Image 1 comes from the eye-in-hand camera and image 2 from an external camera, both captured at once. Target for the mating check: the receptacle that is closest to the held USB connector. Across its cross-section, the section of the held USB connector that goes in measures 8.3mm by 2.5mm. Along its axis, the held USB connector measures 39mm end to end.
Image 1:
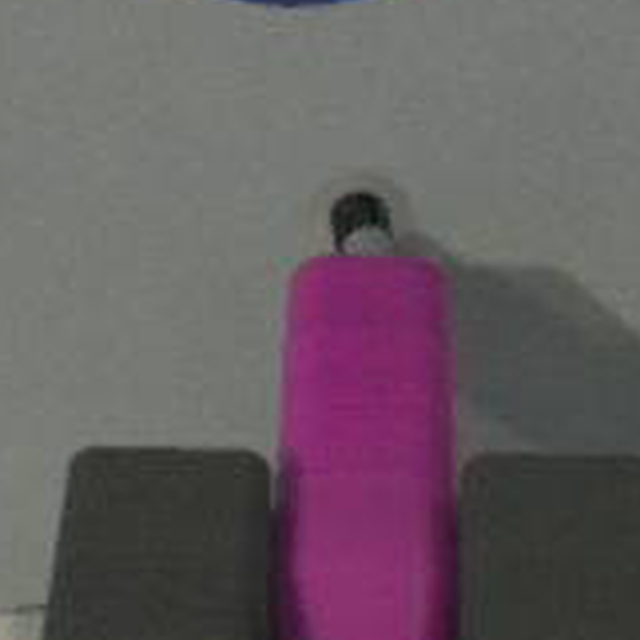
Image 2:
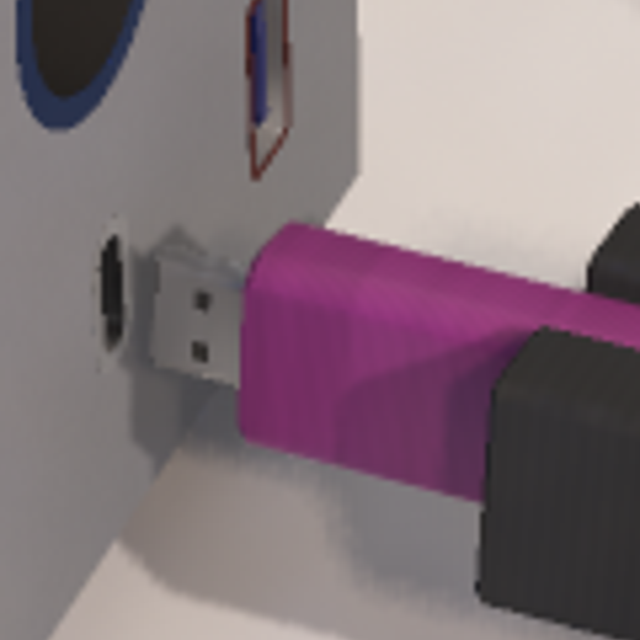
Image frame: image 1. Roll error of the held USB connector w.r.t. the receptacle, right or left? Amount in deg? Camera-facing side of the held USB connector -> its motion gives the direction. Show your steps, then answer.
Across its tip, its midline runs from (343, 295) to (393, 296)
Matched to the receptacle, that would run from (344, 299) to (392, 293)
So it's rolled about 9° right
=> 9° right
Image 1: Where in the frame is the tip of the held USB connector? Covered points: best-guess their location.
(368, 296)
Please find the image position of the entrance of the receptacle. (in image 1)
(368, 265)
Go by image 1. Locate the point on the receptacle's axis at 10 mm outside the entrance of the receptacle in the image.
(366, 367)
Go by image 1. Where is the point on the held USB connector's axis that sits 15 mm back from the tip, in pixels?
(365, 459)
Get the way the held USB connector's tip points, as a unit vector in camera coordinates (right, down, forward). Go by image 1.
[0.00, -0.62, 0.79]
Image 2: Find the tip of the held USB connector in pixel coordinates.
(159, 304)
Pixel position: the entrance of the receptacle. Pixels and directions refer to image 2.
(111, 294)
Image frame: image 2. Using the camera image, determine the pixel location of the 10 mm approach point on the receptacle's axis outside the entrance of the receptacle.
(258, 331)
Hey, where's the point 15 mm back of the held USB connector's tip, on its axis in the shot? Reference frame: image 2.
(383, 361)
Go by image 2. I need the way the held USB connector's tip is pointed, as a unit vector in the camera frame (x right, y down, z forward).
[-0.93, -0.27, 0.27]
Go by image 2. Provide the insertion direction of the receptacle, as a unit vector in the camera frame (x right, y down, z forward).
[-0.93, -0.27, 0.27]
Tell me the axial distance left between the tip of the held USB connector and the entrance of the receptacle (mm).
3.3
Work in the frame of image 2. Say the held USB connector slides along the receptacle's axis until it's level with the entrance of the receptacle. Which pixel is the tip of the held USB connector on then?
(112, 292)
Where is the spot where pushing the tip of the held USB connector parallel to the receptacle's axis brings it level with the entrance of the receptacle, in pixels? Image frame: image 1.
(368, 264)
